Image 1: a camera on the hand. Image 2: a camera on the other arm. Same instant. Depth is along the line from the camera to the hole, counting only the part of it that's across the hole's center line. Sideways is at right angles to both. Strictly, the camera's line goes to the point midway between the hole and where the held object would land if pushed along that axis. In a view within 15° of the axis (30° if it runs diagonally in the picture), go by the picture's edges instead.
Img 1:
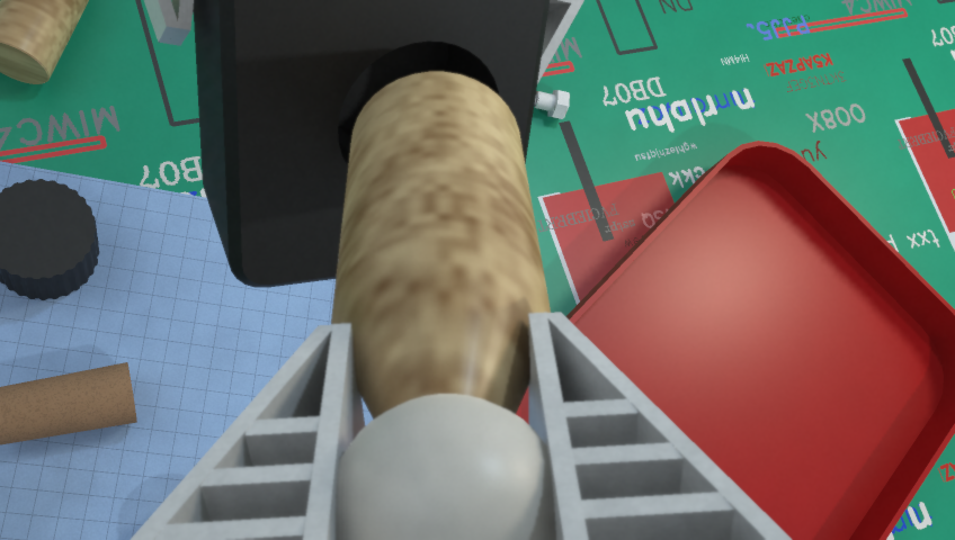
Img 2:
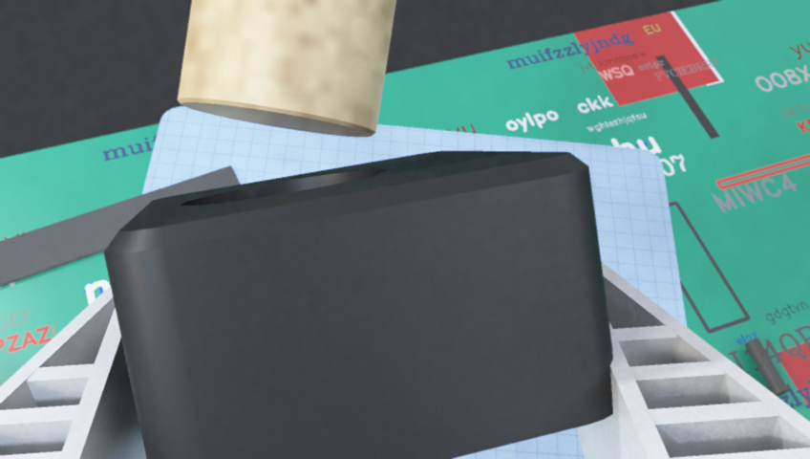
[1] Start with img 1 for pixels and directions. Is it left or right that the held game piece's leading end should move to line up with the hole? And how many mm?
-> 0.5 mm right

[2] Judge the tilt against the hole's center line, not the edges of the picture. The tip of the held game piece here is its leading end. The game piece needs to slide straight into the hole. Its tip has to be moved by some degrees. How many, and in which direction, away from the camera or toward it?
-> 10 degrees, toward the camera.

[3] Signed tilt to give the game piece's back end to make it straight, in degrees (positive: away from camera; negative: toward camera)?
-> +10°

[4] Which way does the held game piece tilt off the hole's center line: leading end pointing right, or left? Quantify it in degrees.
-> 16° right

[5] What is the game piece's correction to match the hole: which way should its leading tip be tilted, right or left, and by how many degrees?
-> Left, 16 degrees

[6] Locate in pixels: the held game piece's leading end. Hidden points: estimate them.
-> (436, 148)

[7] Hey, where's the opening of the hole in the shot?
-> (421, 122)

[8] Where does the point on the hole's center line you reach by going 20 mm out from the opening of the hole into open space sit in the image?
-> (463, 179)

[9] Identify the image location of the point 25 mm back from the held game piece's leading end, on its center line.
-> (439, 233)

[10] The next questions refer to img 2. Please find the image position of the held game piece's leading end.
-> (278, 120)

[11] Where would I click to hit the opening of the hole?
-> (285, 186)

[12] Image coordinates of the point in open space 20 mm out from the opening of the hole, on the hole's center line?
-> (260, 43)

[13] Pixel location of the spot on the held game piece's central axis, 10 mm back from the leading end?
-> (288, 49)

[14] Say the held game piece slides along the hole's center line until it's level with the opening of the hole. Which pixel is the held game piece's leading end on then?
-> (289, 185)

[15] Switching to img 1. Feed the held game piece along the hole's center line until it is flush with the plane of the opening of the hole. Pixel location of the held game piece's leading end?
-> (418, 123)
